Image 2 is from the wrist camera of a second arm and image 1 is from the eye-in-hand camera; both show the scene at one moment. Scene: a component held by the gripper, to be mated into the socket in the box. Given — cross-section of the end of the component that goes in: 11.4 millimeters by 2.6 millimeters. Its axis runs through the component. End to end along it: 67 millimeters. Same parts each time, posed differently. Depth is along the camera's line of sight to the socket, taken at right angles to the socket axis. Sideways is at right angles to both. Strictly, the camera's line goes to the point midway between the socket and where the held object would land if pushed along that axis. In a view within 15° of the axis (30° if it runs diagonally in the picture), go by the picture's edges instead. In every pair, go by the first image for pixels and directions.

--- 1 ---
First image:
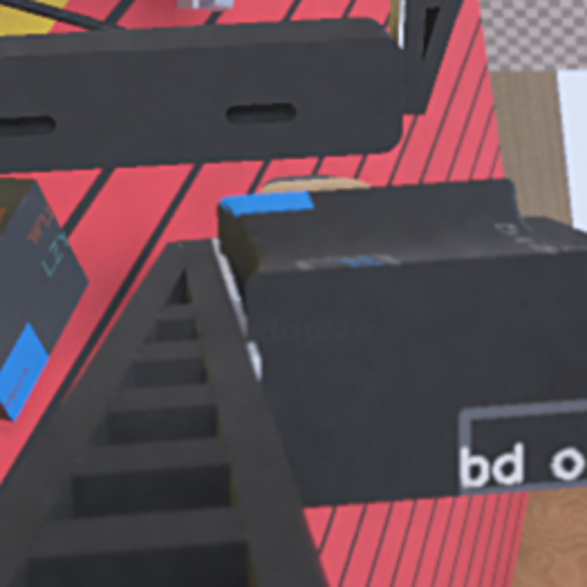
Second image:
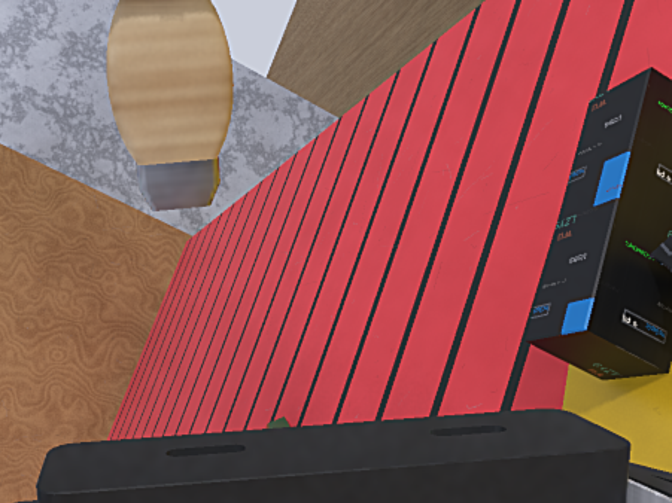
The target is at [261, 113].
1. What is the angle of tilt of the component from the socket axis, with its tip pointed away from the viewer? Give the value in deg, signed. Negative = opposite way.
6

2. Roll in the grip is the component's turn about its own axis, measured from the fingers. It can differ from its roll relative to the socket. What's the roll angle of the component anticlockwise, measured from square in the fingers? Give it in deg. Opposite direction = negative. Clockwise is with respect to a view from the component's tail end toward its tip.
0

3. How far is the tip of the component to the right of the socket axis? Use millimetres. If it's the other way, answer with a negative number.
2.2
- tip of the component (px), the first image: [299, 182]
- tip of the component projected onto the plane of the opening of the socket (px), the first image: [272, 105]
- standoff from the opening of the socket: 36.3 mm

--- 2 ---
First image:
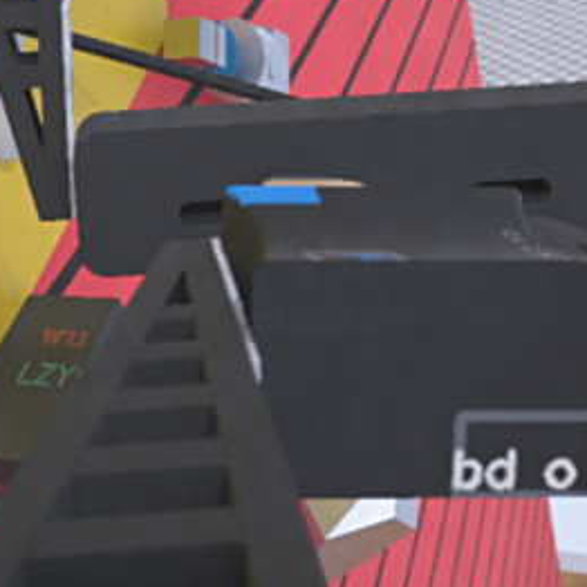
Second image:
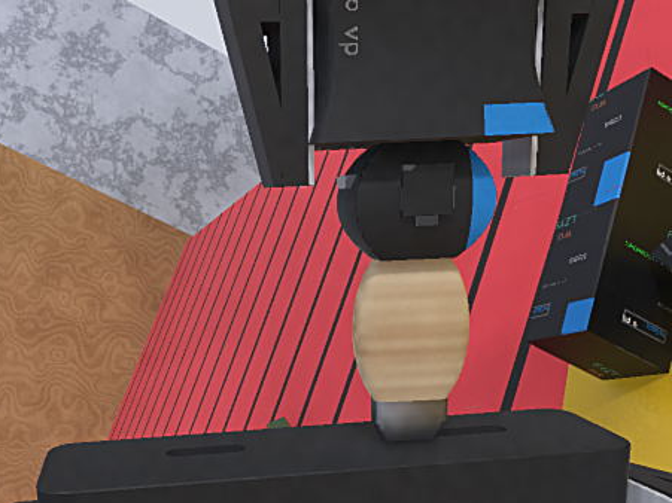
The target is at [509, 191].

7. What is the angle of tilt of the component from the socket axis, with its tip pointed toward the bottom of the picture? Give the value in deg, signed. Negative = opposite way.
0

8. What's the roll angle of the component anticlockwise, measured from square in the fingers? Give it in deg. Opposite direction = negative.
-4

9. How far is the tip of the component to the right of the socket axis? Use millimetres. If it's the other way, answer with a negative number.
-30.5
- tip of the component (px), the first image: [299, 182]
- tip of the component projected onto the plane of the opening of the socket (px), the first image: [298, 180]
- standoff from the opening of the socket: 0.9 mm

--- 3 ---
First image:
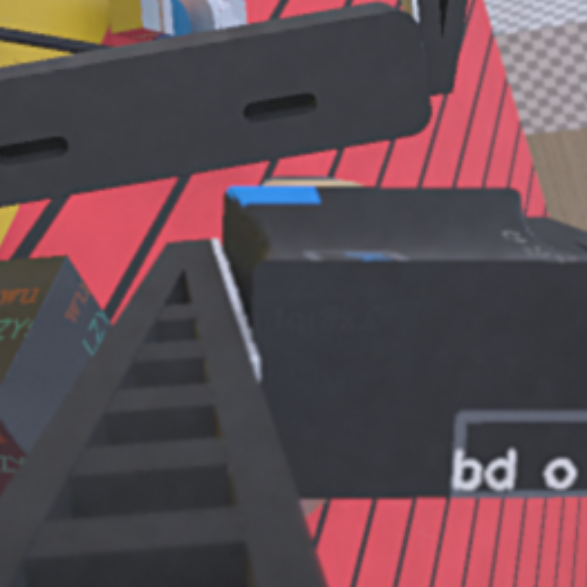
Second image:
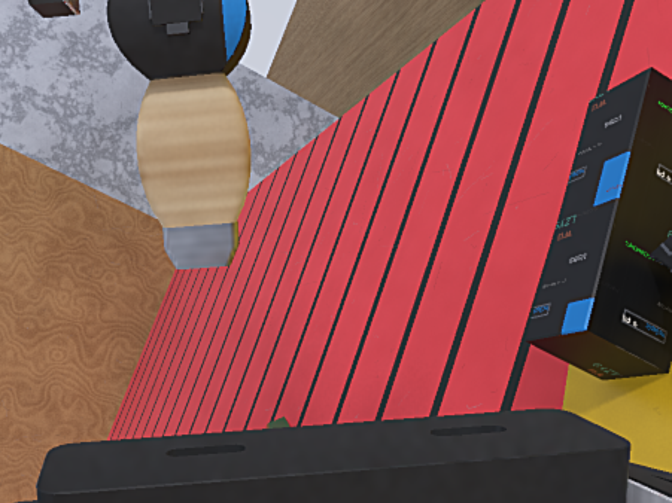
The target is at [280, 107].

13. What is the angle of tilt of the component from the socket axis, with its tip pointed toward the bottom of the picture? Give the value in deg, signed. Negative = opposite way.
1

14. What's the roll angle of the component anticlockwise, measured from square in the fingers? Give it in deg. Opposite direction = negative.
-4

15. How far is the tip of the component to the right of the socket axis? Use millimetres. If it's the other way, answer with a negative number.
-0.4
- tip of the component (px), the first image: [299, 182]
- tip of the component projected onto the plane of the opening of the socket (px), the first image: [277, 139]
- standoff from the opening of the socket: 27.3 mm

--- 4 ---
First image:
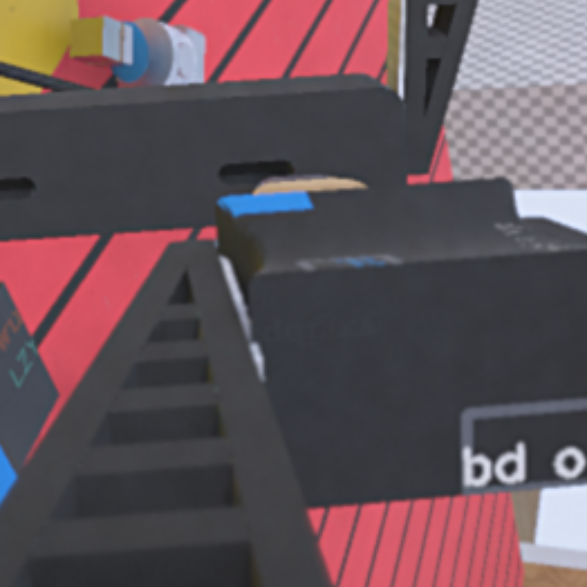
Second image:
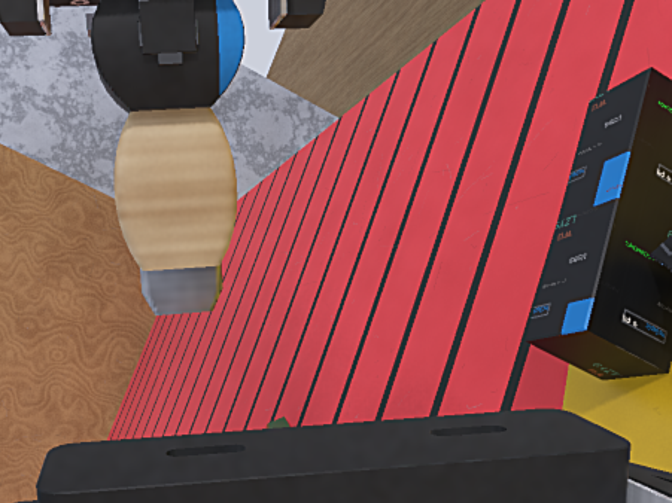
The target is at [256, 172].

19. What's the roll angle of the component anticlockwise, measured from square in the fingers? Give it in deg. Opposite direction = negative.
0

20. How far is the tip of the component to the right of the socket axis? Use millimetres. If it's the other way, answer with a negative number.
3.9
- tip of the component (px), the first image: [293, 182]
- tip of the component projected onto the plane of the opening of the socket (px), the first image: [270, 149]
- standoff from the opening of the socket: 21.9 mm

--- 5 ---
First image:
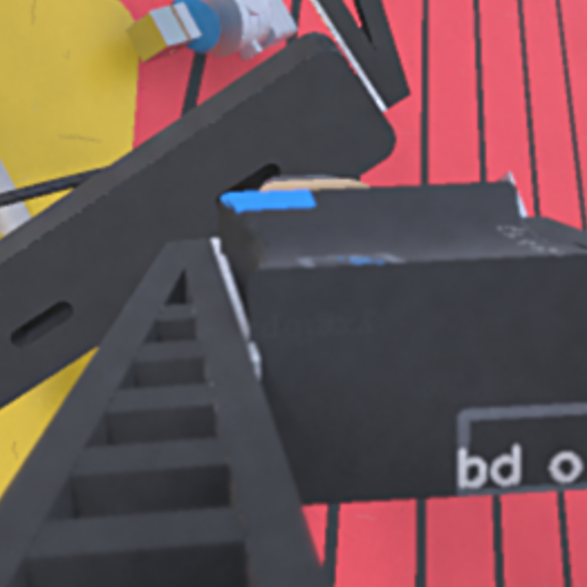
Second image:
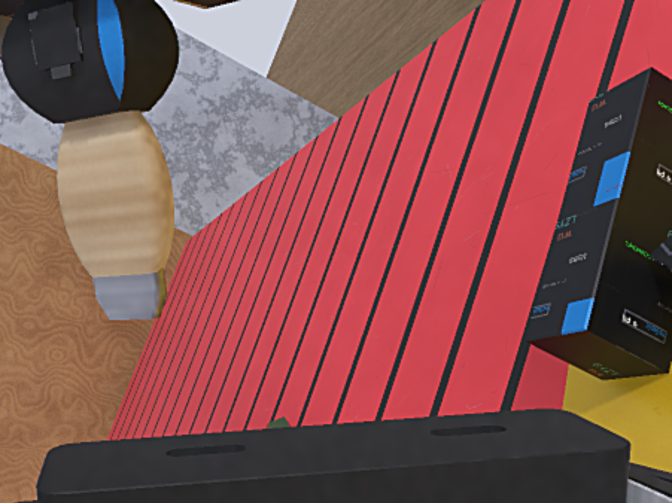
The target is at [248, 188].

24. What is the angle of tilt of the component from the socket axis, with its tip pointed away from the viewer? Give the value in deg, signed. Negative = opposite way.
3

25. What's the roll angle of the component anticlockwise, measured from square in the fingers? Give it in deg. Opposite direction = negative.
-1

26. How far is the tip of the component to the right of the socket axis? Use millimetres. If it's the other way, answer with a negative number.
7.6
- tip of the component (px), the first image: [299, 182]
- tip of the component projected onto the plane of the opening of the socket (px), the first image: [285, 139]
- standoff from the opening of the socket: 21.5 mm

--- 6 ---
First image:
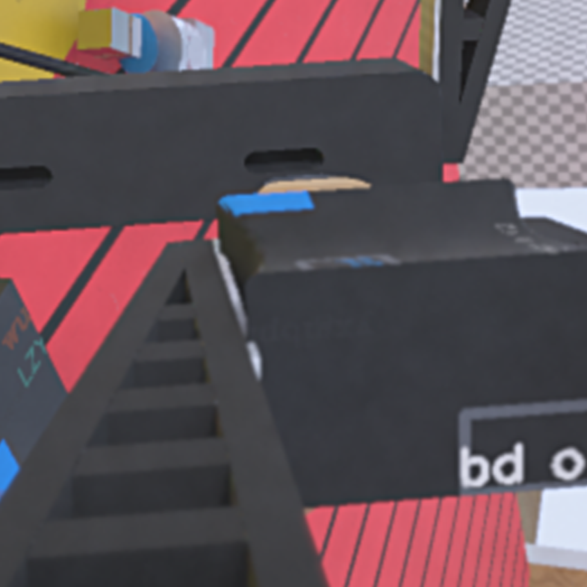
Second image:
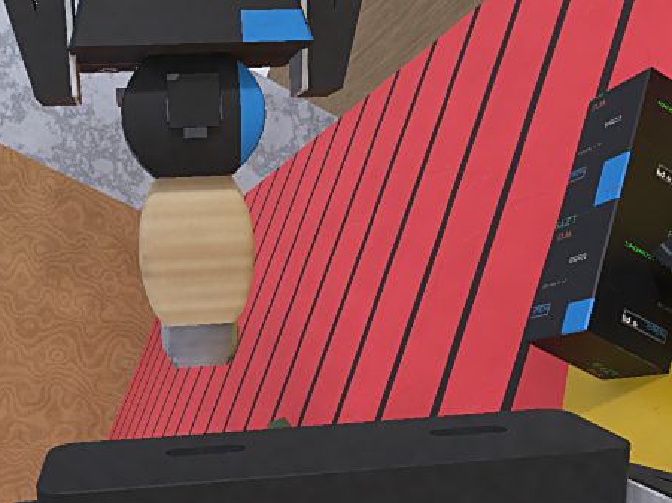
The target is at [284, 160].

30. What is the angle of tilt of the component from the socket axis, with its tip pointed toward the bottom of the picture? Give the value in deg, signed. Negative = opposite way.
0

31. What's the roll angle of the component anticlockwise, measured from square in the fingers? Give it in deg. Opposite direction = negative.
0

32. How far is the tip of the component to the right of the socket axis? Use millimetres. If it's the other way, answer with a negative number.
0.0
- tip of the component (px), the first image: [299, 182]
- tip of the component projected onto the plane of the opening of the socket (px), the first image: [284, 160]
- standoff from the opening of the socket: 13.4 mm
